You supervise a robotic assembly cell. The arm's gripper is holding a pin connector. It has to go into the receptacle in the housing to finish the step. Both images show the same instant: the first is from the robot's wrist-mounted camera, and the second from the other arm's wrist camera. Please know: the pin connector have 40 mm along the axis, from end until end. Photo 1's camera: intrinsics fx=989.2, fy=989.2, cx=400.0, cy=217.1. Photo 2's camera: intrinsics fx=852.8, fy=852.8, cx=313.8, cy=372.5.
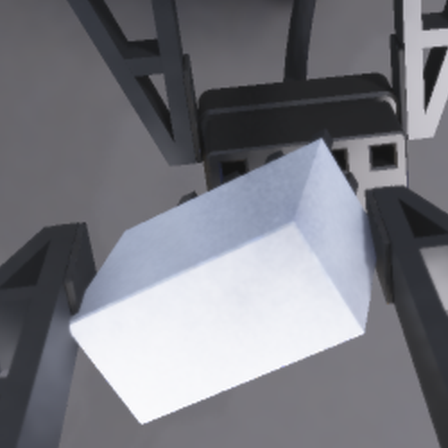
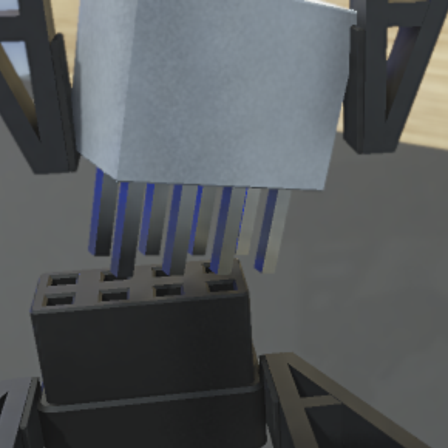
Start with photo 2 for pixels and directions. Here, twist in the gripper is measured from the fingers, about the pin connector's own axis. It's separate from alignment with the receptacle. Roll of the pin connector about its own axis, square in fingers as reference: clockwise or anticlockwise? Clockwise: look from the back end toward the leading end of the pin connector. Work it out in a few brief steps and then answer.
Across its leading end, its midline runs from (102, 263) to (257, 261)
Square in the fingers, that would run from (94, 249) to (269, 274)
So it's rolled about 25° anticlockwise
Final answer: anticlockwise
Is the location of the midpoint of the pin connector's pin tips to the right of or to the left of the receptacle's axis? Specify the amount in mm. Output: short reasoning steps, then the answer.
Leading end at (184, 262), receptacle at (141, 282)
Gap along the axis ≈ 3.4 mm
Pushed straight in, it lands at (186, 283)
Its miss has a component of 44.8 px to the right
Scale that way ≈ 6.59 px/mm
Offset = 44.8 / 6.59 = 6.8 mm
Final answer: 6.8 mm right
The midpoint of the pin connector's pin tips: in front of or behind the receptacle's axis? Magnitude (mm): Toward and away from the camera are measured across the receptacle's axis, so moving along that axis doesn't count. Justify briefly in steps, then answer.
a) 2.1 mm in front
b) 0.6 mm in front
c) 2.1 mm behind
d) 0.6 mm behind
Photo 2: leading end at (184, 262), receptacle at (141, 282)
Photo 1: leading end at (269, 190), receptacle at (311, 187)
Let g be the gap along the axis, d the offset away from photo 2's camera, and s the offset to the right in photo 2
s ≈ 6.8 mm
In photo 2 it looks 2.4 mm out along the axis: 0.93 g + 0.36 d - 0.01 s = 2.4
In photo 1 it looks -1.1 mm out along the axis: 0.42 g + 0.9 d - 0.1 s = -1.1
Solving: g = 3.5 mm, d = -2.1 mm
Final answer: a
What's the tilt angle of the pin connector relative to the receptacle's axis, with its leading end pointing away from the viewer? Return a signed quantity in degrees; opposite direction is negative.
0
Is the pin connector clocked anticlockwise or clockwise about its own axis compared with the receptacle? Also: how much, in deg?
25° anticlockwise
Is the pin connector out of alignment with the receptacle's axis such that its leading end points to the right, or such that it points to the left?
left
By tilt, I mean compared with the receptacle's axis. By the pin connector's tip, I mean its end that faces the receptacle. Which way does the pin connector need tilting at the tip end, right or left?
Right
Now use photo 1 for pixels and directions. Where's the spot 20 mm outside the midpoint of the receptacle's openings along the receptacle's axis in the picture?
(324, 244)
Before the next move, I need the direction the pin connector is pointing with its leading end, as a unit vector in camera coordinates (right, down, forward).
[0.06, -0.45, 0.89]
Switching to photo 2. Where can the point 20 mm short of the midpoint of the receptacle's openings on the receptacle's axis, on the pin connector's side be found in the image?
(125, 152)
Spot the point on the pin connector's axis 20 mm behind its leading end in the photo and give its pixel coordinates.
(205, 129)
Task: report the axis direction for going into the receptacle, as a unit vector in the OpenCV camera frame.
[0.02, 0.88, 0.47]
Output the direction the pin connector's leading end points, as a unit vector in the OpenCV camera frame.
[-0.21, 0.88, 0.42]
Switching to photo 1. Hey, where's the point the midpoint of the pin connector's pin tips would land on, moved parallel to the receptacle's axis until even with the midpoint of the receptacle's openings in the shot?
(268, 181)
